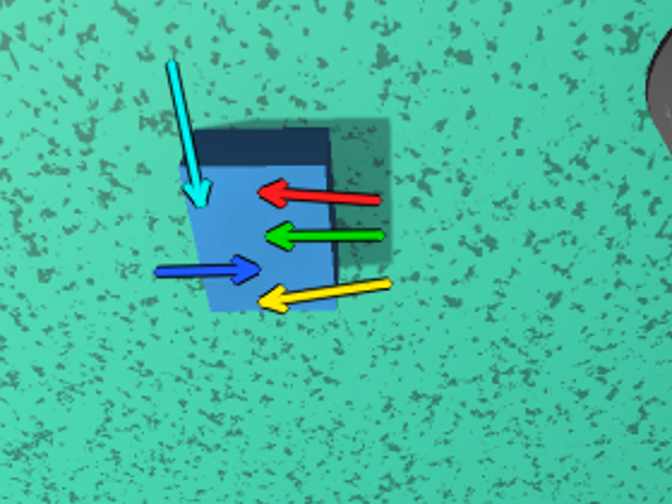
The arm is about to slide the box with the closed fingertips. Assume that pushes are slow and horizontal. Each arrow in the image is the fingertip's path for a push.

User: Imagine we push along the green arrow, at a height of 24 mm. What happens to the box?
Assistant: It slides along with almost no turn.
